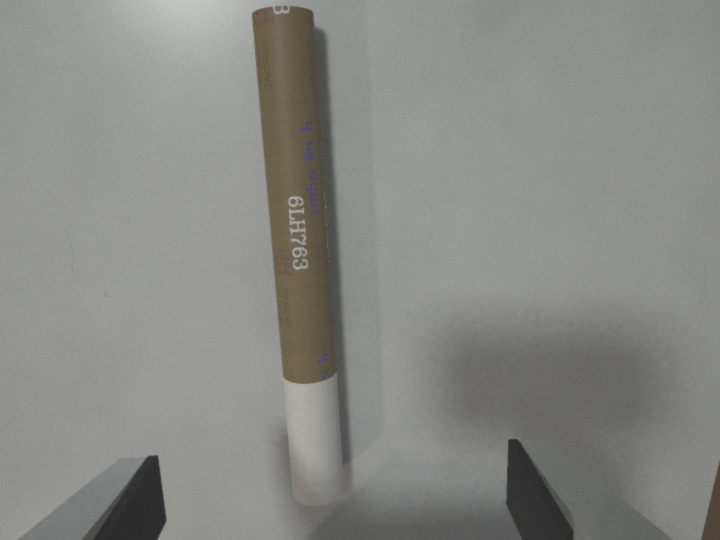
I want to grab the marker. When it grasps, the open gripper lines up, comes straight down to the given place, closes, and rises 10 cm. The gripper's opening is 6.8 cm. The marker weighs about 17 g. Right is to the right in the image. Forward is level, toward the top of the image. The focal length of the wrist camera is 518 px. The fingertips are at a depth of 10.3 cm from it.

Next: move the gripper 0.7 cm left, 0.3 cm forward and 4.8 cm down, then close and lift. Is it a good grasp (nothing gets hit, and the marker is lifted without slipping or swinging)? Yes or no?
No

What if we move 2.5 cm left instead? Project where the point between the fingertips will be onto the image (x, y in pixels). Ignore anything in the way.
(207, 481)

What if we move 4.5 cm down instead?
(338, 382)
